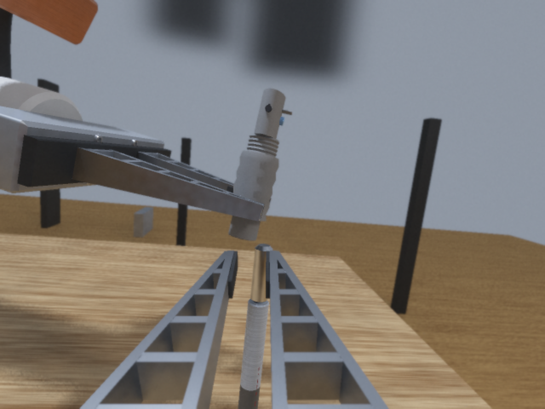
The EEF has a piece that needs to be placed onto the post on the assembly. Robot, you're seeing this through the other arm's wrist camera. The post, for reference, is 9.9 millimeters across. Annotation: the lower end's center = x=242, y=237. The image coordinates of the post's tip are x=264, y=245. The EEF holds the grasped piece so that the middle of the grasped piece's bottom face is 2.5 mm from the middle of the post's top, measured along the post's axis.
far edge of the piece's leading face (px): x=242, y=234
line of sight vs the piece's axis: 81 degrees
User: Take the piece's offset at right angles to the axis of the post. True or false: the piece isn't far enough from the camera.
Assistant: False
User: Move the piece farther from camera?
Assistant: No
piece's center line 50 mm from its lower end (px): x=262, y=147
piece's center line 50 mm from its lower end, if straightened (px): x=250, y=144
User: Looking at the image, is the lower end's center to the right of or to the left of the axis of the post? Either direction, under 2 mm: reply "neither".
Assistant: left
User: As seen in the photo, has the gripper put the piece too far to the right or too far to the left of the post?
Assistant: It has put it too far to the left.
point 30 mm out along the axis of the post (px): x=269, y=190
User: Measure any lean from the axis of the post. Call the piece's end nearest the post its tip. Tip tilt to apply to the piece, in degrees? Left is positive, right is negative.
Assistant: -8°
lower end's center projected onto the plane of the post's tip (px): x=241, y=241
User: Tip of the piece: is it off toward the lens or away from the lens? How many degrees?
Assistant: Toward the lens, 5°
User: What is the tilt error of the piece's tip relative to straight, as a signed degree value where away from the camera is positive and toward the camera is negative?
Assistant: -5°
